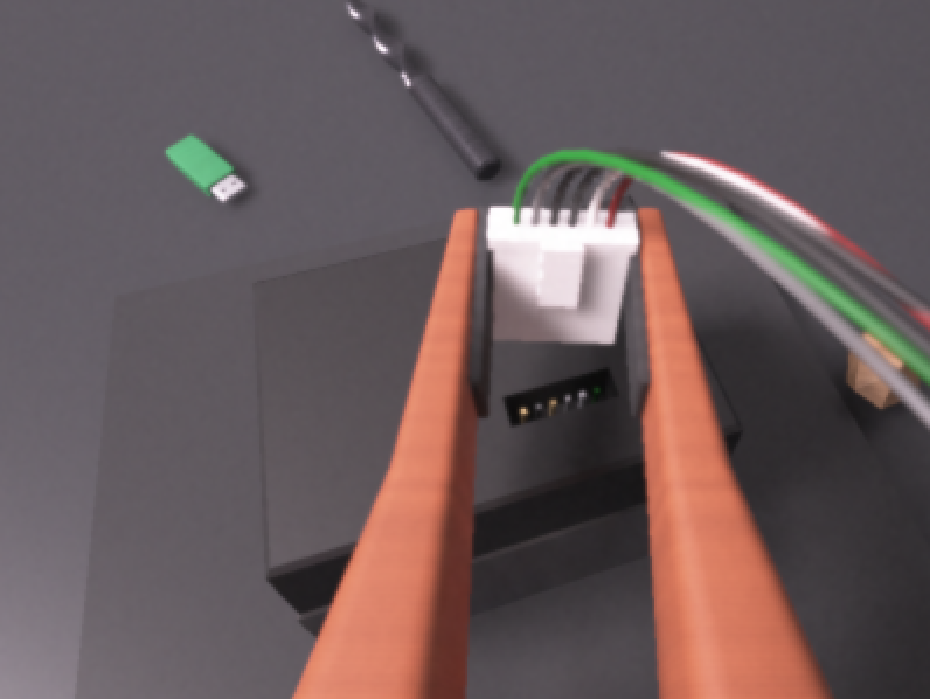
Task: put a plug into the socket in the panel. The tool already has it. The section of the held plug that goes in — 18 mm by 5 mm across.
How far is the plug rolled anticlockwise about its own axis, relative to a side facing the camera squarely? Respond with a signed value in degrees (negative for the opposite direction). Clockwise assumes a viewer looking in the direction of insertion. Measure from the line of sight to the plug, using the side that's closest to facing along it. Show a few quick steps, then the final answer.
Across its bottom, its midline runs from (493, 327) to (611, 330)
Square to the camera, that would run from (494, 322) to (612, 334)
So it's rolled about 5° anticlockwise
Answer: 5
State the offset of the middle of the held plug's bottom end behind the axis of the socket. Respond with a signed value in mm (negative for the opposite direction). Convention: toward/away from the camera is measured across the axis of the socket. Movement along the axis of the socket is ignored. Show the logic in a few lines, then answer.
Bottom at (553, 328), socket at (561, 396)
Gap along the axis ≈ 13.9 mm
Pushed straight in, it lands at (551, 370)
Its miss has a component of 25.1 px away from the viewer
Scale that way ≈ 5.83 px/mm
Offset = 25.1 / 5.83 = 4.3 mm
Answer: 4.3
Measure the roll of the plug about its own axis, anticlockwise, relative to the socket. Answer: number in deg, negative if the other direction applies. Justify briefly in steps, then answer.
Across its bottom, its midline runs from (493, 327) to (611, 330)
Matched to the socket, that would run from (495, 341) to (608, 316)
So it's rolled about 17° clockwise
Answer: -17
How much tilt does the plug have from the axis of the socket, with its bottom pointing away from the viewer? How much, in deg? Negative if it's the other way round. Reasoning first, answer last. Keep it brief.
If it were straight, the plug would be seen about 29° from end-on
It's seen about 36° from end-on
Its tail end leans 36 - 29 = 7° away from the viewer, so its bottom points toward the viewer
Answer: -7
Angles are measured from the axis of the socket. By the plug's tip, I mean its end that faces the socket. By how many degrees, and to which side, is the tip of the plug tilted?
2° to the left
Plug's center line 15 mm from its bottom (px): (559, 264)
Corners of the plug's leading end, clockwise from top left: (494, 313), (610, 317), (613, 344), (493, 341)
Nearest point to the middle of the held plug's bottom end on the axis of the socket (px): (563, 355)
